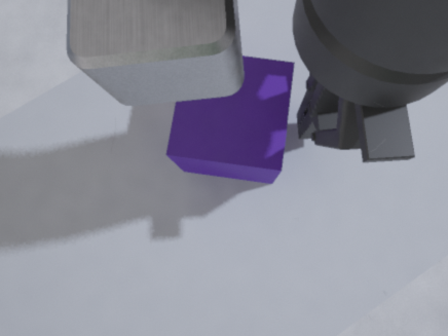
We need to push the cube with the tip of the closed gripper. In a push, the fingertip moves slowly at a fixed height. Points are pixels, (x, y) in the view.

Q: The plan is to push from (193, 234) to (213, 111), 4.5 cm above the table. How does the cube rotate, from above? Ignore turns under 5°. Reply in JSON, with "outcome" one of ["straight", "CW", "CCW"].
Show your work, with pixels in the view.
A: In the view, it goes mostly up.
The center of mass is at (233, 122). Projected to the push's height, it's at (232, 116).
The push's line passes left of the center of mass.
Pushing up, left of the center of mass, turns it clockwise.
Answer: {"outcome": "CW"}
